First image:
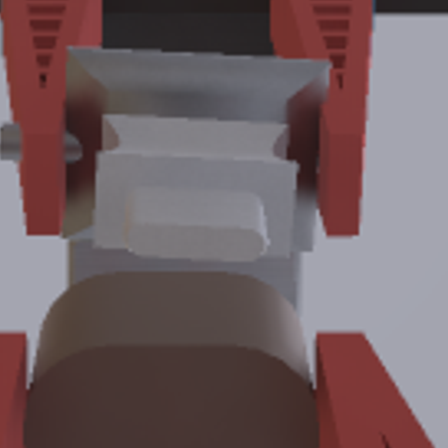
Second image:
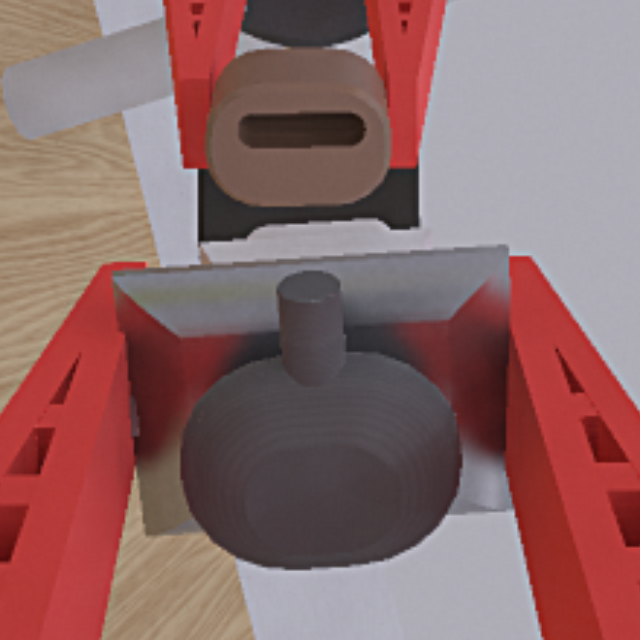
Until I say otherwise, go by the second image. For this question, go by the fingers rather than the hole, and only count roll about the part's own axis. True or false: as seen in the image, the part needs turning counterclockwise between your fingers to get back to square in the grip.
False

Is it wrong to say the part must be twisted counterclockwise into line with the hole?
Yes

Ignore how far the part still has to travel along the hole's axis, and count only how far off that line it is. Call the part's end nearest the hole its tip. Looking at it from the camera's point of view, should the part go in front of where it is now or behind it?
front

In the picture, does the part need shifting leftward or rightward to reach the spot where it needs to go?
It needs shifting leftward.

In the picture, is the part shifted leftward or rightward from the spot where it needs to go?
It's shifted rightward.
